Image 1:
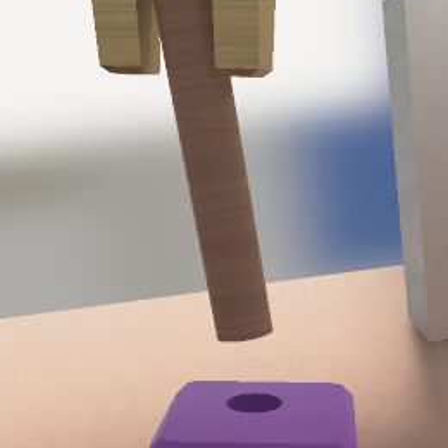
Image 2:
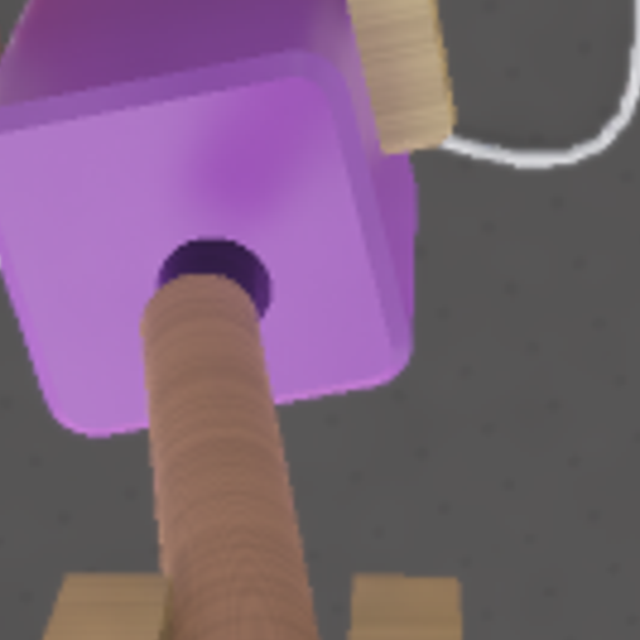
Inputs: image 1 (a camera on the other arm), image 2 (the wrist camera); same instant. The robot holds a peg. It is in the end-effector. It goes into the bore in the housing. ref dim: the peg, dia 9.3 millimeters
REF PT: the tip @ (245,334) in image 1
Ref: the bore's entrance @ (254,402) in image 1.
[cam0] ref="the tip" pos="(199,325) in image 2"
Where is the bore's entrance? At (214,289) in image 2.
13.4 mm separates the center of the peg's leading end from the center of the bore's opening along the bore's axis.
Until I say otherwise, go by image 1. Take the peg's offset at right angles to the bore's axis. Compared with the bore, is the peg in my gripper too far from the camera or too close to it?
It's too close to the camera.

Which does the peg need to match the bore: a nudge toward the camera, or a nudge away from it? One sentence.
It needs a nudge away from the camera.

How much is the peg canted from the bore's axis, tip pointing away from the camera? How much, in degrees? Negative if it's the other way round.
-3

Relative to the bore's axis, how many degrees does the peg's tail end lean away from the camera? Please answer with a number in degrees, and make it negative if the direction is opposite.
3

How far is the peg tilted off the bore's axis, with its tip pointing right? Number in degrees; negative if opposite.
9

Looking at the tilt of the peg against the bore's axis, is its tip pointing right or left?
right
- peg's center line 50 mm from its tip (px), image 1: (186,4)
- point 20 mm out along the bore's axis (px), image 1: (252,290)
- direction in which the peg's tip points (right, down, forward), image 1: [0.13, 0.94, 0.31]
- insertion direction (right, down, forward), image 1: [-0.03, 0.94, 0.34]
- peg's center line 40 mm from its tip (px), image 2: (241,622)
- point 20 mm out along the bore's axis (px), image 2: (190,408)
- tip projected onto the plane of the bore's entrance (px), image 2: (214,250)
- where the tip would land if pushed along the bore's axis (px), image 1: (246,410)
